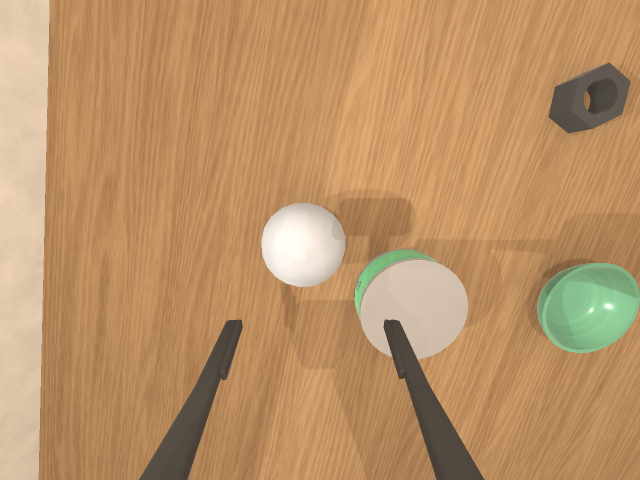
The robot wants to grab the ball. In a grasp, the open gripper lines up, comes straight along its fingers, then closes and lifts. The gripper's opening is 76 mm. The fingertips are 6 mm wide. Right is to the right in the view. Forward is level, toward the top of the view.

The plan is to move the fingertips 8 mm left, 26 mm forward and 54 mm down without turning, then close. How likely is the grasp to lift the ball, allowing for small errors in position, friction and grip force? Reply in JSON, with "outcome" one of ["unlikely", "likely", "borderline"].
{"outcome": "borderline"}
